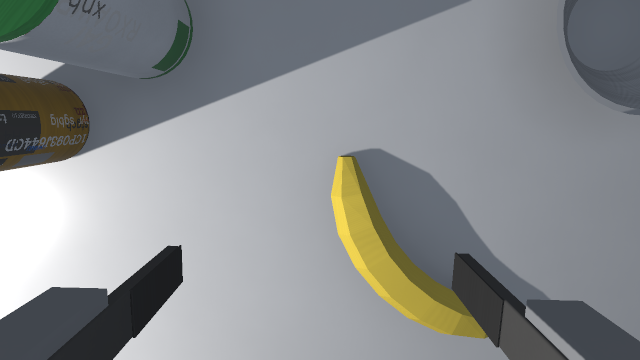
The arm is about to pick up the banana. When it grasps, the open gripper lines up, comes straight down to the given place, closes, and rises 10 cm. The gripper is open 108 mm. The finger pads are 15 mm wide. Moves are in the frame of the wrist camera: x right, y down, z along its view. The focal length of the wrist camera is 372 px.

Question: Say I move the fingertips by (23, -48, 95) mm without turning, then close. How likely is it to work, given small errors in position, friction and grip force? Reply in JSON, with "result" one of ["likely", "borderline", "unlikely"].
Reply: {"result": "borderline"}

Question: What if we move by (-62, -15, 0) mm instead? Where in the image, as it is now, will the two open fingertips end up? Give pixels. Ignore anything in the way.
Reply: (26, 226) and (296, 233)

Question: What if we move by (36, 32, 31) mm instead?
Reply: (280, 315) and (503, 321)
